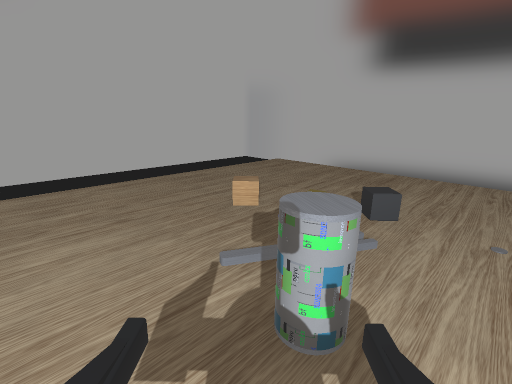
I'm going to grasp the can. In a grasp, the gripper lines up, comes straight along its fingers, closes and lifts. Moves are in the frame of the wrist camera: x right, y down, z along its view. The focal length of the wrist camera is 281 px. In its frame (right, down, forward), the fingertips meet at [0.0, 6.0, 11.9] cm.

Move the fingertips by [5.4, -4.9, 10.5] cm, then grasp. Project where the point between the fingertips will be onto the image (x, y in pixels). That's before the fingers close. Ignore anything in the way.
[323, 205]

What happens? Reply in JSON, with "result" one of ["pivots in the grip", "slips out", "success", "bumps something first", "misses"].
{"result": "success"}
